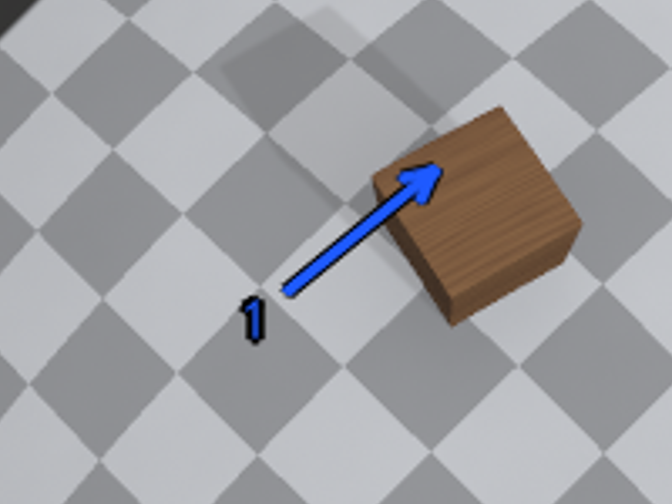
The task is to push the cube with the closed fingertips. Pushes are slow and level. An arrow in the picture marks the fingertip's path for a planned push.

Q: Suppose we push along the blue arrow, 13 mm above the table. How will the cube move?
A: It slides, and turns clockwise by about 50° (seen from above).
